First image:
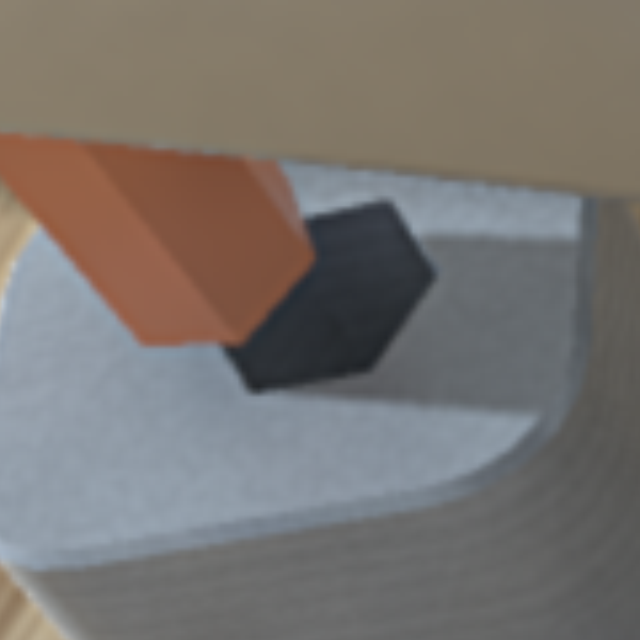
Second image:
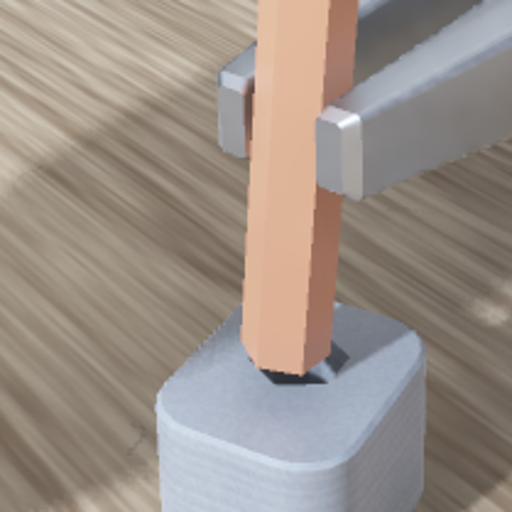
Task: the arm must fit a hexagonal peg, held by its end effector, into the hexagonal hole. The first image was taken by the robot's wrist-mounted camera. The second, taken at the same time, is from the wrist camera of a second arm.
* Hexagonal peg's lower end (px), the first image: (216, 262)
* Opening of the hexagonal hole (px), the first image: (321, 295)
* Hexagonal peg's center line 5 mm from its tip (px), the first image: (172, 207)
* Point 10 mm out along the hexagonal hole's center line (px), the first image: (239, 172)
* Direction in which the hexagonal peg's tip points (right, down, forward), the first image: [0.50, 0.46, 0.74]
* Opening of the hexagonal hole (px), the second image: (299, 357)
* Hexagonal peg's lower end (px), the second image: (285, 347)
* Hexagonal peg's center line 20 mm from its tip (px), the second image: (294, 216)
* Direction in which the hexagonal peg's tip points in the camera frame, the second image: [-0.01, 0.91, 0.41]
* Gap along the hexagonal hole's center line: 4.2 mm
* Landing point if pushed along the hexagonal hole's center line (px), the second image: (285, 374)
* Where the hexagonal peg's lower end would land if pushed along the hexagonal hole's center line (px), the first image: (250, 311)
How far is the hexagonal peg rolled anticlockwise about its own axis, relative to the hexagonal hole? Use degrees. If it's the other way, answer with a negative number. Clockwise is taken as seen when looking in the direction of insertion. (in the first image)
-11
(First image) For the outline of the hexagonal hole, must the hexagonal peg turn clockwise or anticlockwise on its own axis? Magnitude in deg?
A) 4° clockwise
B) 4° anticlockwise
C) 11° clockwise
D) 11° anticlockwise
D
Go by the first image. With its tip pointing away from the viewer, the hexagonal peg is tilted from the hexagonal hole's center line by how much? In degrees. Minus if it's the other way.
+4
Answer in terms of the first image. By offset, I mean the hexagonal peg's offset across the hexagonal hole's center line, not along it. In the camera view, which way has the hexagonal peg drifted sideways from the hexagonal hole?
To the left
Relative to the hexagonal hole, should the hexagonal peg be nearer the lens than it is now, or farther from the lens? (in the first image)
Nearer
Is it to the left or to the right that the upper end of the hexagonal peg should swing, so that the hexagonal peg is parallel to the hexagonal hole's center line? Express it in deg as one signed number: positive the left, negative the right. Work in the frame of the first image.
-2
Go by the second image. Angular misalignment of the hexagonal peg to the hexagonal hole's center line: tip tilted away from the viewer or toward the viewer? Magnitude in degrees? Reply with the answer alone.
Away, 2°
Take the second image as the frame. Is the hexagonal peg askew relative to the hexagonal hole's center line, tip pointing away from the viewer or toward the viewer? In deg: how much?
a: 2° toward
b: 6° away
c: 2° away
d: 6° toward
c
